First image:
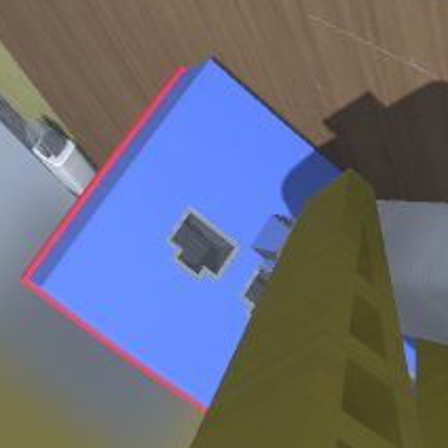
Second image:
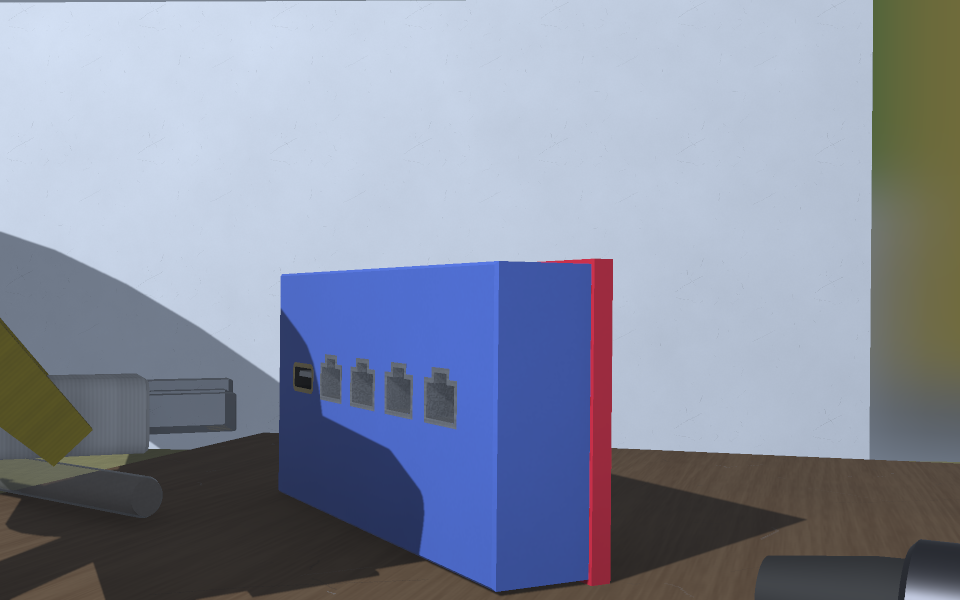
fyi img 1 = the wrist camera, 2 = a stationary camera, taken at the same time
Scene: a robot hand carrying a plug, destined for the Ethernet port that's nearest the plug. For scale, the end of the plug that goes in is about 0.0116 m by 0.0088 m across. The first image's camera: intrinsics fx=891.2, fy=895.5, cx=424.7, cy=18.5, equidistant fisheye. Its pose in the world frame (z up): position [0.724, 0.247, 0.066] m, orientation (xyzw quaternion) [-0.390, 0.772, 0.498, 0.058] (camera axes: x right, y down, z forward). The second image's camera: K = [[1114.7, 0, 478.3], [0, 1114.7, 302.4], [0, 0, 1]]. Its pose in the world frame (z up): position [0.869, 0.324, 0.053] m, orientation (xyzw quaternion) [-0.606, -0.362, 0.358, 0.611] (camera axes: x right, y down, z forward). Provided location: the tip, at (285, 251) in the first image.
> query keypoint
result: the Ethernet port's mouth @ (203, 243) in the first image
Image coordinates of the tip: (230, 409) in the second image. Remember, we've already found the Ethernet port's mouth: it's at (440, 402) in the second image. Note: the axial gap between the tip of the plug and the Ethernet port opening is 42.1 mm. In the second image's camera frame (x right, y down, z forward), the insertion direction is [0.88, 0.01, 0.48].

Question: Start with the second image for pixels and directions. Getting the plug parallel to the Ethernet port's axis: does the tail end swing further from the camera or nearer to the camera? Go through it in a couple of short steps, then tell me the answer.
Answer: If it were straight, the plug would be seen about 74° from end-on
It's seen about 80° from end-on
Its tail end leans 80 - 74 = 6° further from the camera, so its tip points nearer to the camera
Answer: nearer
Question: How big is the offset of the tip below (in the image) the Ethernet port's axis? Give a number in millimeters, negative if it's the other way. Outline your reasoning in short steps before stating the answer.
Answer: Tip at (230, 409), Ethernet port at (440, 402)
Gap along the axis ≈ 42.1 mm
Pushed straight in, it lands at (440, 401)
Its miss has a component of 1.0 px toward the top of the picture
Scale that way ≈ 5.08 px/mm
Offset = 1.0 / 5.08 = 0.2 mm
Answer: -0.2
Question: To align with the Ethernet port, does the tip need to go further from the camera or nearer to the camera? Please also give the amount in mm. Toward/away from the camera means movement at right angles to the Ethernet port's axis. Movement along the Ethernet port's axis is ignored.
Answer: further, 0.1 mm
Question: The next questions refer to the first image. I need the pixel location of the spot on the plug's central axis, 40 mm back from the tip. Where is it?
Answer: (438, 275)
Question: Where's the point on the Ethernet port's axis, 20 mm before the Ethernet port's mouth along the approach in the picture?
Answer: (237, 246)
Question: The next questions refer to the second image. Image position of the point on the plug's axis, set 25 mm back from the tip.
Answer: (82, 413)
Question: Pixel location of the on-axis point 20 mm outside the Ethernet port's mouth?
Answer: (345, 405)
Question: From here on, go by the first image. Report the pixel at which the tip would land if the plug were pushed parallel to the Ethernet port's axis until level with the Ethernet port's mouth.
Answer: (202, 244)
